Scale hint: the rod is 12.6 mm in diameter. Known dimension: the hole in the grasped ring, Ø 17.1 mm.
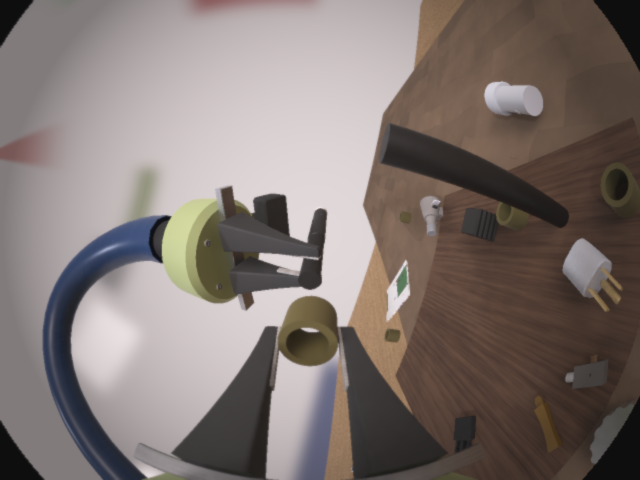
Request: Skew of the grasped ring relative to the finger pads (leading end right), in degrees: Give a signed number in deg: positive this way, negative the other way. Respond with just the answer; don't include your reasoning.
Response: 5

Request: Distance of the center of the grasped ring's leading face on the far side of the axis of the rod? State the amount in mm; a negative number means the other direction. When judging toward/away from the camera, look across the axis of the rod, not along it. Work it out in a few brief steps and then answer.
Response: Leading end at (311, 317), rod at (309, 280)
Gap along the axis ≈ 25.4 mm
Pushed straight on, it lands at (315, 286)
Its miss has a component of 4.9 px away from the camera
Scale that way ≈ 1.45 px/mm
Offset = 4.9 / 1.45 = 3.4 mm
So: 3.4

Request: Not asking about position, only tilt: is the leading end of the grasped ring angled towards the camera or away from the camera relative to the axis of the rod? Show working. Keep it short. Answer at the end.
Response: Leading end at (311, 317)
20 mm back along its center line: (307, 343)
If it were straight, that would be at (307, 350)
The difference has a component of 6.0 px towards the camera
At about 1.5 px/mm, that's 6.0 / 1.5 = 4.0 mm
Its tail end leans asin(4.0 / 20) = 12° that way, so its leading end points away from the camera
So: away

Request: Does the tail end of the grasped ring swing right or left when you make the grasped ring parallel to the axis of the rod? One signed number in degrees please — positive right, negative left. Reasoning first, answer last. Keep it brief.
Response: Leading end at (311, 317)
20 mm back along its center line: (307, 343)
If it were straight, that would be at (307, 350)
The difference has a component of 1.1 px left
At about 2.51 px/mm, that's 1.1 / 2.51 = 0.4 mm
Its tail end leans asin(0.4 / 20) = 1° that way, so its leading end points right
So: 1

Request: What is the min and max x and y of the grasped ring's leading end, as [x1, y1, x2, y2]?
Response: [286, 295, 337, 337]

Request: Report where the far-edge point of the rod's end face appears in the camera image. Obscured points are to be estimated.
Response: (308, 289)

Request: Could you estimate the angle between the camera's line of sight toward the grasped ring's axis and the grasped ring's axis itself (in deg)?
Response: 32

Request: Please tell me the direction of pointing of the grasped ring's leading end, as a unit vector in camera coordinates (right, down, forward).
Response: [0.08, -0.19, 0.98]
